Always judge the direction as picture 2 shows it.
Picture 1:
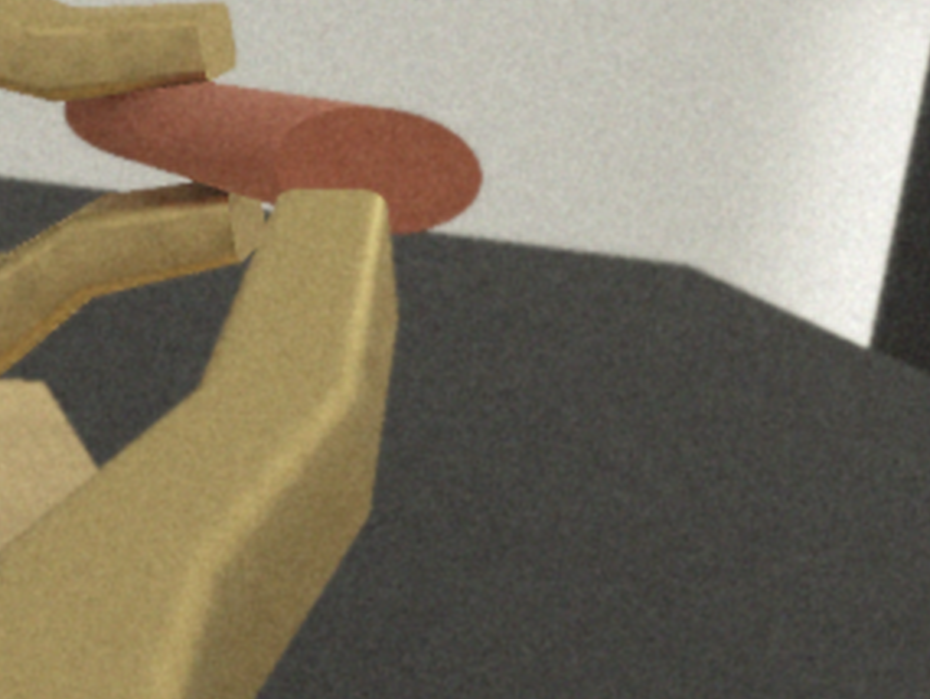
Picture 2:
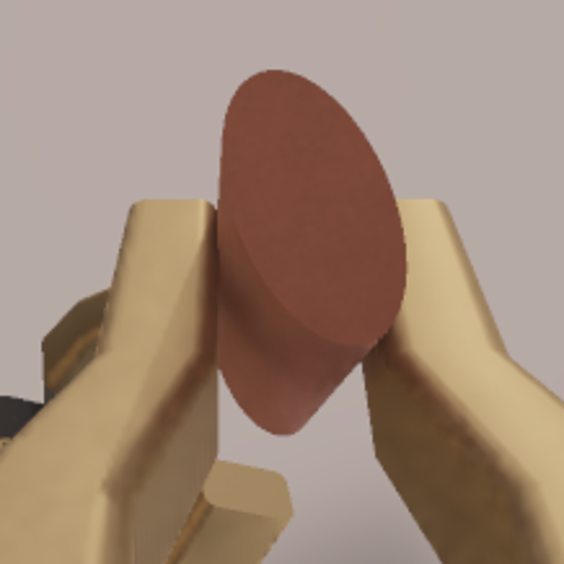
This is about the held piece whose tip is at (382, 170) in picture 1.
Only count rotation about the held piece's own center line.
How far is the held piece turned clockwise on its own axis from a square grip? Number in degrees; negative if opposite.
-19.8
